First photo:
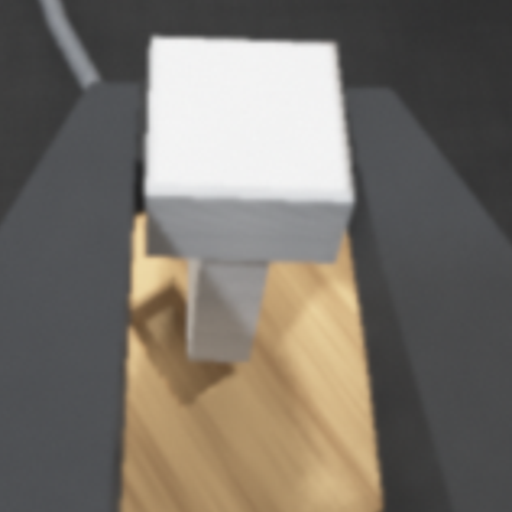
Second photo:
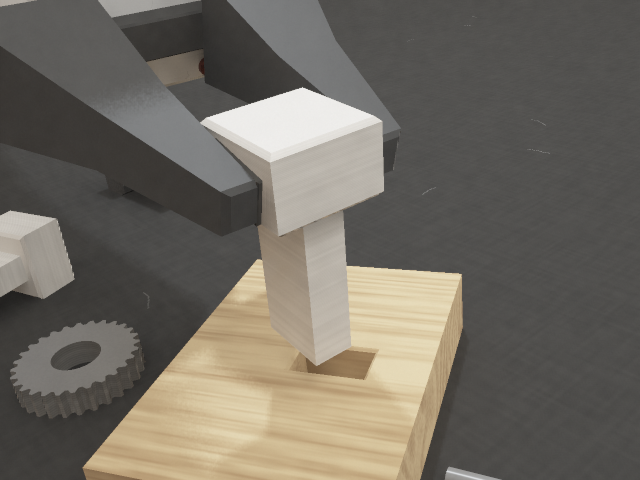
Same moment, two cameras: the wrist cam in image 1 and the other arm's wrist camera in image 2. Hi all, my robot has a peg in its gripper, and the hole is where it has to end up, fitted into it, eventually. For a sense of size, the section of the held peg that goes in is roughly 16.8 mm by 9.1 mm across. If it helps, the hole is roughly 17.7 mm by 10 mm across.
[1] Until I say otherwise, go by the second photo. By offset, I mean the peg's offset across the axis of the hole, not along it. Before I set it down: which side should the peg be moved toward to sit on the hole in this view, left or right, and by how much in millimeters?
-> Right, 4.1 millimeters

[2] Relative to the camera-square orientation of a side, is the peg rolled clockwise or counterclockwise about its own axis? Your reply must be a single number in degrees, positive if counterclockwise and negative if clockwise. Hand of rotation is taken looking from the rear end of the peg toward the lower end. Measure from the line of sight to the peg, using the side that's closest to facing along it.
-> 32

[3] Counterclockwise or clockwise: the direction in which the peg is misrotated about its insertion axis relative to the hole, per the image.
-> clockwise

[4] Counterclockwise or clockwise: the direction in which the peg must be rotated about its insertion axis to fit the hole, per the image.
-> counterclockwise

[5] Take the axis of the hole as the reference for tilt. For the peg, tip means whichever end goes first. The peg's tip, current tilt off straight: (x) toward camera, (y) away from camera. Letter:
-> y

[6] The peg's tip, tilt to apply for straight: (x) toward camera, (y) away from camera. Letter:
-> x

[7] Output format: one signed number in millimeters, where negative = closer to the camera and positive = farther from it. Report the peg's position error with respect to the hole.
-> -4.3

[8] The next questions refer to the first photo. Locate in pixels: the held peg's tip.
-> (217, 309)

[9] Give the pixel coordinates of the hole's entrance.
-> (178, 340)

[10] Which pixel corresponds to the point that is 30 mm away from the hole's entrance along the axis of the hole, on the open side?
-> (183, 261)

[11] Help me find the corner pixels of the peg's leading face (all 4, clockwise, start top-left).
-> (188, 259), (245, 261), (248, 362), (187, 360)

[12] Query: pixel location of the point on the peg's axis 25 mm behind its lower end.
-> (230, 222)

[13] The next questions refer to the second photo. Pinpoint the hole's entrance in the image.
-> (332, 359)

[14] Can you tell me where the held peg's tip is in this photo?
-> (310, 336)

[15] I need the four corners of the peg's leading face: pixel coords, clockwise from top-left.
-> (271, 327), (304, 310), (351, 346), (316, 366)

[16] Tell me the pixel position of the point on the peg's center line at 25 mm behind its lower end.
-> (300, 237)

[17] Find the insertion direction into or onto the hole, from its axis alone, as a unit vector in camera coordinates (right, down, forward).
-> [0.11, 0.89, 0.44]

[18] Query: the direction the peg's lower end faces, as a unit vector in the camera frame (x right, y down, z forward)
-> [0.07, 0.85, 0.52]

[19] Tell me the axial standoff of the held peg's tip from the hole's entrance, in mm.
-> 9.8

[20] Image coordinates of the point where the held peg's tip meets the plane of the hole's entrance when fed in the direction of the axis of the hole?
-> (315, 373)

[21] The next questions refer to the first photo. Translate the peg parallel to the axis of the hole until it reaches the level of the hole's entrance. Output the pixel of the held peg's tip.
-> (214, 332)

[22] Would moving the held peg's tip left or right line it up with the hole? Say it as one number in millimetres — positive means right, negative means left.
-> -5.6

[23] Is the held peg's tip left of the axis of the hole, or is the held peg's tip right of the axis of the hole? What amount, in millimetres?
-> 5.6 mm right
